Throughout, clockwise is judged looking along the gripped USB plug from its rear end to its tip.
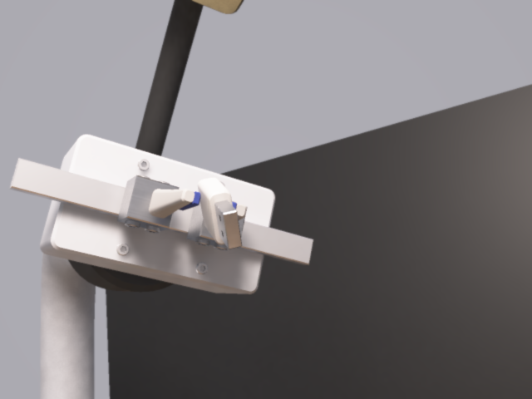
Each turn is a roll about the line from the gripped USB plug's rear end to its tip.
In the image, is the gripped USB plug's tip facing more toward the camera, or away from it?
toward
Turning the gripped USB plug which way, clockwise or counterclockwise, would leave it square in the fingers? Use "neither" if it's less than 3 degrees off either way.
counterclockwise
